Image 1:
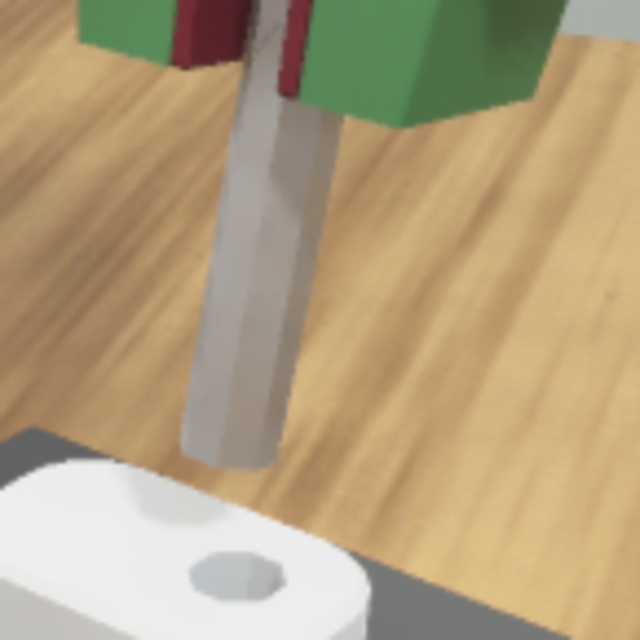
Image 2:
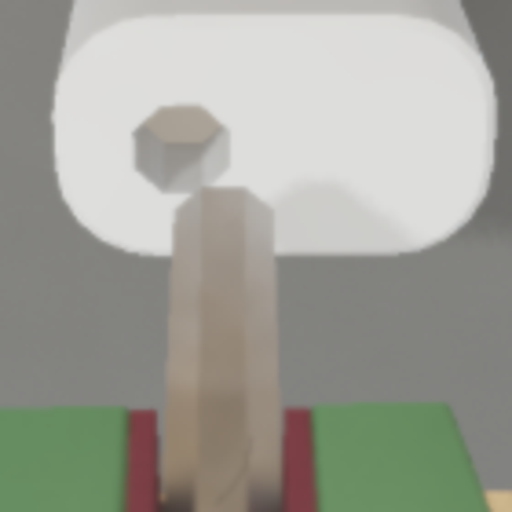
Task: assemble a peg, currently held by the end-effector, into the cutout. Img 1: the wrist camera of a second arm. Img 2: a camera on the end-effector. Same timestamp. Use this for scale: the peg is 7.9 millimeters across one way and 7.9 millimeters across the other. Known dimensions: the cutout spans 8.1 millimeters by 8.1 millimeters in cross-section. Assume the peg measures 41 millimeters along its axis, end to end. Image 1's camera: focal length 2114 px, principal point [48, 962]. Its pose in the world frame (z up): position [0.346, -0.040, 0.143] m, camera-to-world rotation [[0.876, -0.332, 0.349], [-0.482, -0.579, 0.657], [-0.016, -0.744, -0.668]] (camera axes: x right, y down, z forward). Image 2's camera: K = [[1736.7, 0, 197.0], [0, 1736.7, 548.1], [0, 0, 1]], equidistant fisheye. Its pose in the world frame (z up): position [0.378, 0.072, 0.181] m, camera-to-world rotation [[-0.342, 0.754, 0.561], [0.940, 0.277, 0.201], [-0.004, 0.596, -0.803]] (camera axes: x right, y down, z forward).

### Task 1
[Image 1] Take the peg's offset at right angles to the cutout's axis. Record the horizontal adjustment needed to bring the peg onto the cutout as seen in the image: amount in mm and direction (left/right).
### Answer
1 mm right

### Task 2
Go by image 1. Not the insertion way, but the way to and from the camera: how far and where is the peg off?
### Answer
4 mm too far from the camera

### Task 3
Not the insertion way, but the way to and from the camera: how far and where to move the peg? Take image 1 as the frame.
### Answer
4 mm closer to the camera

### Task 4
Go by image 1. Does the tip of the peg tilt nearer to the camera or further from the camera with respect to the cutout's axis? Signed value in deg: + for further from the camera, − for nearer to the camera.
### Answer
-9.3
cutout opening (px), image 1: [237, 576]
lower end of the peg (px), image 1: [227, 452]
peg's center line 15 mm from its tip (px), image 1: [260, 272]
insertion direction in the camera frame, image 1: [0.02, 0.74, 0.67]
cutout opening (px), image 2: [181, 149]
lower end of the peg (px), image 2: [223, 225]
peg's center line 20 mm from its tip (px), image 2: [222, 398]
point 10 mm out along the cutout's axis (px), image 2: [180, 200]
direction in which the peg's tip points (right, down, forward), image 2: [0.01, -0.75, 0.66]
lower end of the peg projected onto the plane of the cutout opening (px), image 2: [222, 176]
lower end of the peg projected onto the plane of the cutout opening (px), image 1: [223, 551]

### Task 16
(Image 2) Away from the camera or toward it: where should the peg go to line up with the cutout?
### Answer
Toward it

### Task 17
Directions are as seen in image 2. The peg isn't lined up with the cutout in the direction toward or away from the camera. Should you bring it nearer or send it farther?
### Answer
Nearer
